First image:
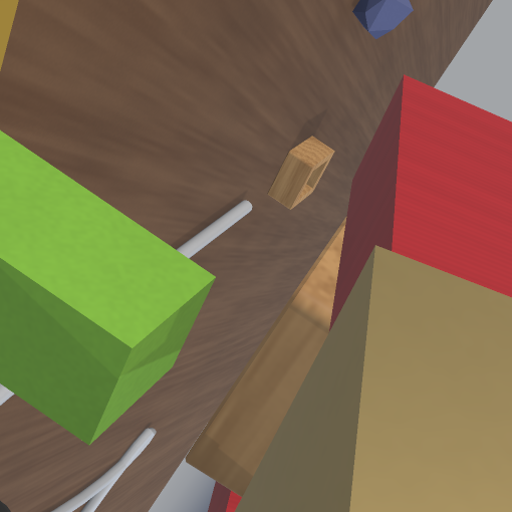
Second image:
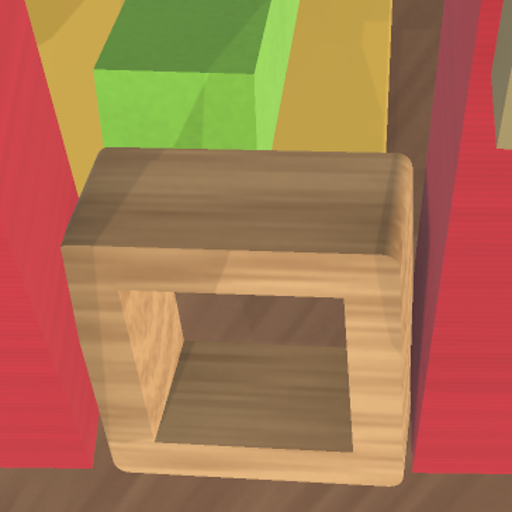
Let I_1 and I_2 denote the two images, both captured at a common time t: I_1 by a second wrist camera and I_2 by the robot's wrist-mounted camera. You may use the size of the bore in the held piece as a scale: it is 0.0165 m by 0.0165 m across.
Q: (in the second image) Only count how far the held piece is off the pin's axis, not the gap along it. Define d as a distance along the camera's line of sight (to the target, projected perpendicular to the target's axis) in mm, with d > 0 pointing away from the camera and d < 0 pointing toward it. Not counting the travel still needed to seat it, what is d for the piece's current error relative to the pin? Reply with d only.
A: 5.6
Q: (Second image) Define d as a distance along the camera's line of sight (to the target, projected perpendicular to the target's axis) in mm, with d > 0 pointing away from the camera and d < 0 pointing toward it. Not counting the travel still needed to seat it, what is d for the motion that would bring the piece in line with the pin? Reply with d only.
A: -5.6
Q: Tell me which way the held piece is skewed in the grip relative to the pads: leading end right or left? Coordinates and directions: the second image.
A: right
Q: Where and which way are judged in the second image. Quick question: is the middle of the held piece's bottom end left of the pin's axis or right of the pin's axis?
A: right
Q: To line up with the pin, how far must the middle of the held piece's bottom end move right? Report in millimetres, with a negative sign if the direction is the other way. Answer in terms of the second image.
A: -9.4
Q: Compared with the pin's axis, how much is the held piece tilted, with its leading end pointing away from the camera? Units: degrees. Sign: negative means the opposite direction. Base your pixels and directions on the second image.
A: -7
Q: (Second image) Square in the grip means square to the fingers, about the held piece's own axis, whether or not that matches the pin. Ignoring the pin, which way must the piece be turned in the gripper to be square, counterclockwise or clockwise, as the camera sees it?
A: It must be turned clockwise in the gripper.
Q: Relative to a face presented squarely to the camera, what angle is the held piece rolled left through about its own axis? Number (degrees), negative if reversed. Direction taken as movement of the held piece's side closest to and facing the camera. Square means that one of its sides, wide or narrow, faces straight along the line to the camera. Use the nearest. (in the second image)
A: 16
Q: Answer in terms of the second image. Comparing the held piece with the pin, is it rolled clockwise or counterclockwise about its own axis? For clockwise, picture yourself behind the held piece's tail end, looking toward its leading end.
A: counterclockwise
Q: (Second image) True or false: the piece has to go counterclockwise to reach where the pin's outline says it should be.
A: False.
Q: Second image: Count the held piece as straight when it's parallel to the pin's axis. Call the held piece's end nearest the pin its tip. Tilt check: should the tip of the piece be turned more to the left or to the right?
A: left
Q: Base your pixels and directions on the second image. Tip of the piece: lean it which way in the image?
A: Left
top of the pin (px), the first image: [154, 358]
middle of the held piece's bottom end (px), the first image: [288, 303]
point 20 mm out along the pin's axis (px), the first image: [335, 483]
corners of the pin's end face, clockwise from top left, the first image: [132, 348], [216, 277], [172, 366], [89, 445]
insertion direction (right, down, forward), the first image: [-0.83, -0.56, 0.04]
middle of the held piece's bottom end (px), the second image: [266, 272]
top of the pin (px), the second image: [179, 145]
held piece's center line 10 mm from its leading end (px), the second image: [246, 354]
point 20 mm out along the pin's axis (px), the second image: [137, 280]
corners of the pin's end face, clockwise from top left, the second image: [93, 69], [254, 74], [259, 214], [111, 209]
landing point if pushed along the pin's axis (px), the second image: [273, 227]
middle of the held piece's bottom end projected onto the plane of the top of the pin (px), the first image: [227, 262]
